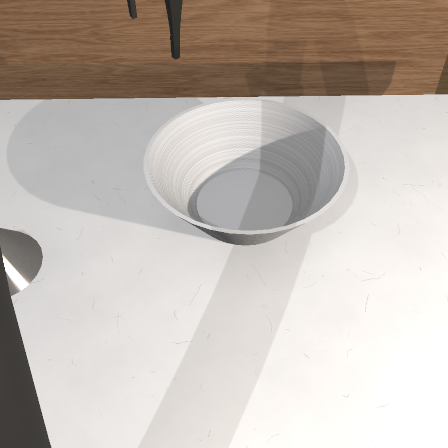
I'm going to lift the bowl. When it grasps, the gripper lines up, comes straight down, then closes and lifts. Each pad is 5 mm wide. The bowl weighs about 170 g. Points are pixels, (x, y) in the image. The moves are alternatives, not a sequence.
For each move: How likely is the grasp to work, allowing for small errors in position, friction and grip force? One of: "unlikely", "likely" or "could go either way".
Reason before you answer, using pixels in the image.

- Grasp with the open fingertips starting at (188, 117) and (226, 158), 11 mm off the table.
Way in: a finger hits the bowl at (228, 149).
Answer: unlikely

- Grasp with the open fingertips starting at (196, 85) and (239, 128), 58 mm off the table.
Way in: clear.
Between the pads: nothing. They close 3 mm short of it.
Answer: unlikely
